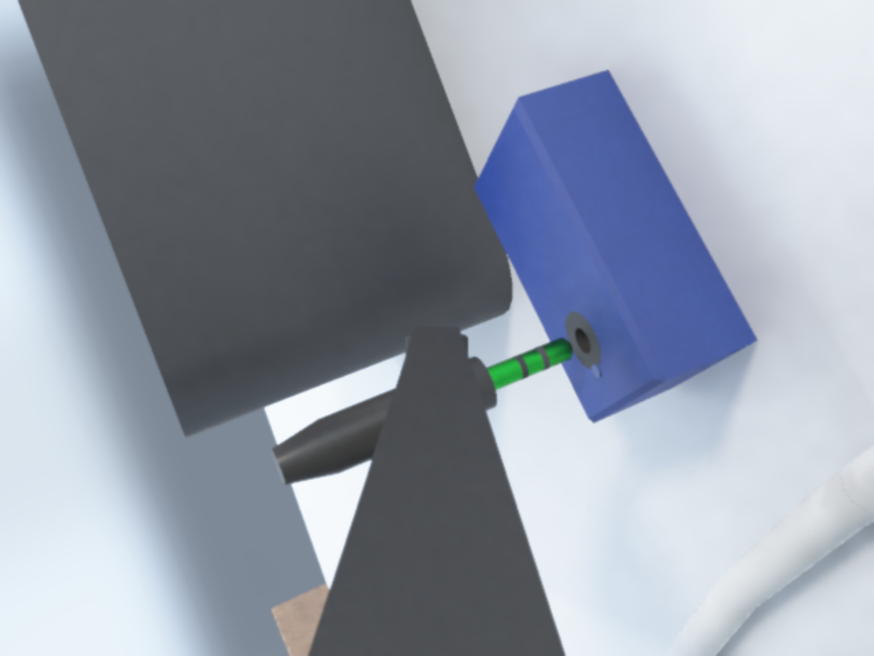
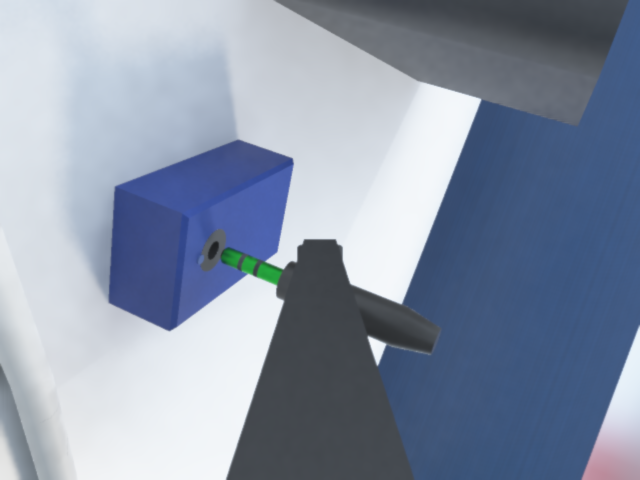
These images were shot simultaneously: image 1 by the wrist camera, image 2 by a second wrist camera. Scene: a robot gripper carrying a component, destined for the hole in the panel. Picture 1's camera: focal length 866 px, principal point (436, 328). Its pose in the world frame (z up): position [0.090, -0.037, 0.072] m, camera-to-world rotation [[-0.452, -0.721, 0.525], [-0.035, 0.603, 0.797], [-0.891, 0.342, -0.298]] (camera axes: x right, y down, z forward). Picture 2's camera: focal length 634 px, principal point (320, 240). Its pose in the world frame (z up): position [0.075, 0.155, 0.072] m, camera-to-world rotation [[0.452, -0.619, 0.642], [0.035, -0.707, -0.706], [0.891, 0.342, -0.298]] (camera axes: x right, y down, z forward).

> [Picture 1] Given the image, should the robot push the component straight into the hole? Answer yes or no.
Yes. It's lined up and straight, so push it straight in.
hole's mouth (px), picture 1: (582, 340)
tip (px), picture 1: (568, 347)
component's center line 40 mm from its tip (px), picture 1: (309, 454)
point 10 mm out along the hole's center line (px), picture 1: (523, 365)
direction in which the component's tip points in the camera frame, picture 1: [0.89, -0.34, 0.30]
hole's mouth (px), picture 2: (213, 250)
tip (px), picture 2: (223, 254)
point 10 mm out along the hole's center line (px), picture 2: (256, 268)
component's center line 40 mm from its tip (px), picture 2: (413, 332)
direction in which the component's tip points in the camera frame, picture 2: [-0.89, -0.34, 0.30]
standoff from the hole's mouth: 2.5 mm
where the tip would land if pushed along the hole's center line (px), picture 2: (213, 249)
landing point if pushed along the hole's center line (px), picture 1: (582, 341)
